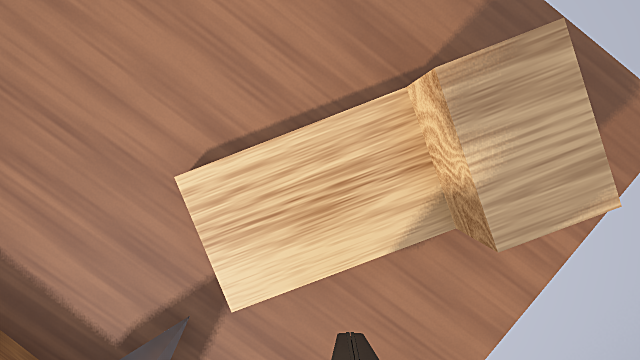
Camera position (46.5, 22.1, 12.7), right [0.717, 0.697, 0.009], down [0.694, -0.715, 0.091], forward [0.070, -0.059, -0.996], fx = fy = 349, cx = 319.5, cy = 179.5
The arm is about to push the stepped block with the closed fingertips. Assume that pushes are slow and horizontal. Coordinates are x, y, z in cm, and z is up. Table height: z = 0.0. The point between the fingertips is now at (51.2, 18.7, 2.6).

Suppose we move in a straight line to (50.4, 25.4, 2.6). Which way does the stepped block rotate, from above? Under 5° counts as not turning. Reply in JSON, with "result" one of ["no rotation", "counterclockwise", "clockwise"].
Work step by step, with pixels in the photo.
The push goes from (349, 338) to (494, 160).
In the photo, it goes mostly up.
The center of mass is at (417, 166). Projected to the push's height, it's at (429, 168).
The push's line passes right of the center of mass.
Pushing up, right of the center of mass, turns it counterclockwise.
Answer: {"result": "counterclockwise"}
